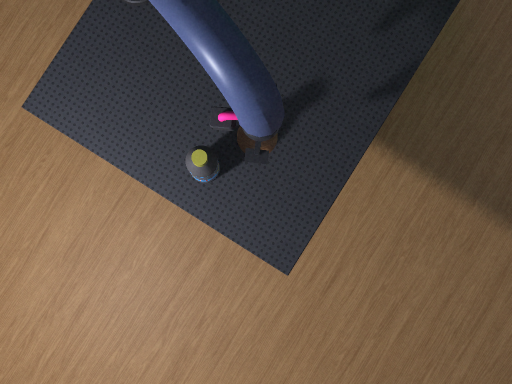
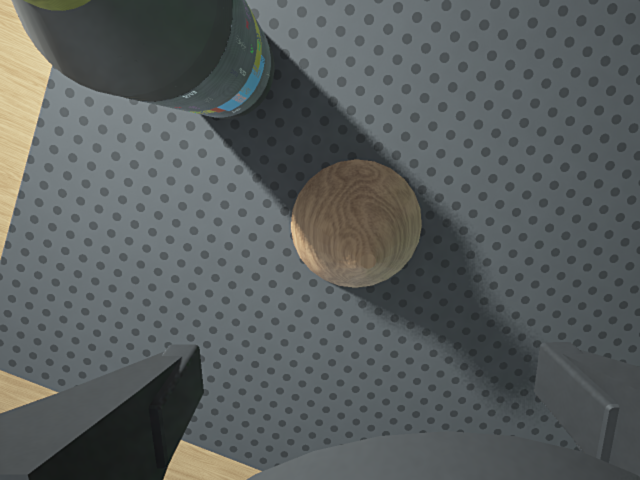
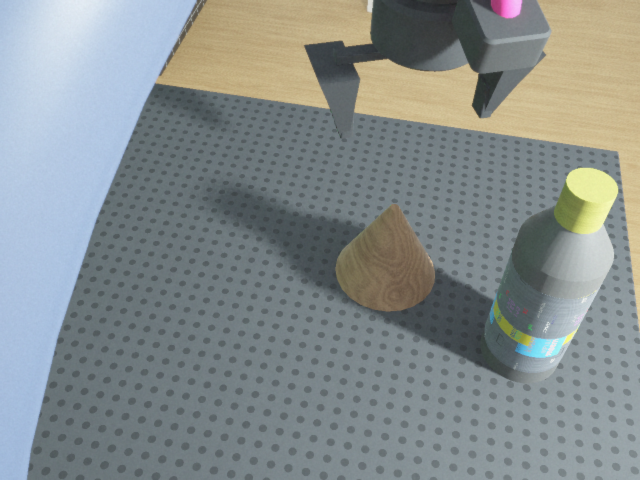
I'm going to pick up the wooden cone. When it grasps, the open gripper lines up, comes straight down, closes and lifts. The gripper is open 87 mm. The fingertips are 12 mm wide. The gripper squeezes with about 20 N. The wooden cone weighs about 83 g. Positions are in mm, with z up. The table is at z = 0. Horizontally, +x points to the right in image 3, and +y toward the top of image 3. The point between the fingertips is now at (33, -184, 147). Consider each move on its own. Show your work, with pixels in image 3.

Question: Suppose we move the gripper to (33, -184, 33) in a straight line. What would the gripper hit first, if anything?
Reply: Path of the gripper's tip: (413, 121) to (395, 235)
Height above the table: 147 mm to 33 mm
Nothing is in the way.
Answer: Nothing

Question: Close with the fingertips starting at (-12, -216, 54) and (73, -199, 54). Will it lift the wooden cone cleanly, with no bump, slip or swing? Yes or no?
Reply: Open fingertips: (340, 248) and (454, 233)
Their height above the table: 54 mm
Way in: clear.
The fingers overlap it by 8 mm from their tips.
They meet a corner or a slope.
That's too steep for friction to hold.
Answer: No

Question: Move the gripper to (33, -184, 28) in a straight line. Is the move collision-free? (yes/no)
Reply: Path of the gripper's tip: (413, 121) to (395, 239)
Height above the table: 147 mm to 28 mm
Nothing is in the way.
Answer: yes
